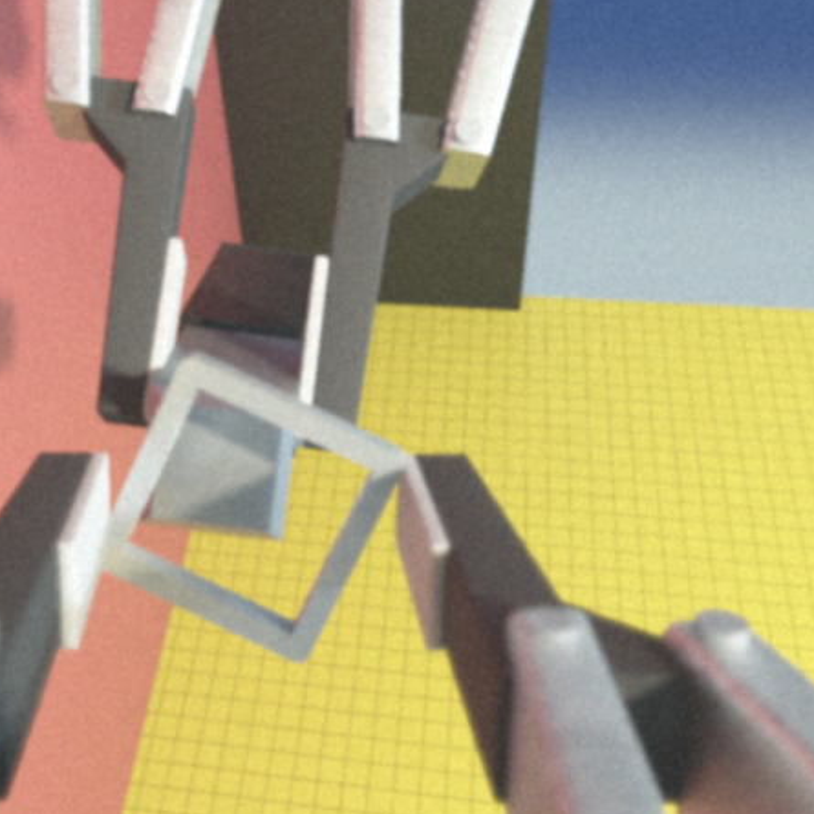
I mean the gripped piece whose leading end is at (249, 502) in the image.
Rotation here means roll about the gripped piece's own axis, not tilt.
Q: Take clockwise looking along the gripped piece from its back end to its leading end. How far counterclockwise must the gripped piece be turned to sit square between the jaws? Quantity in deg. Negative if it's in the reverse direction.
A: 24
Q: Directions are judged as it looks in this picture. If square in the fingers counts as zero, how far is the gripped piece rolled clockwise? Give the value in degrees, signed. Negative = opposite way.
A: 24
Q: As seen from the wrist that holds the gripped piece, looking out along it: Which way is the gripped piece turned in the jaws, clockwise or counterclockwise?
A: Clockwise
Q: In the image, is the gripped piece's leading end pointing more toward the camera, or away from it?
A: Away
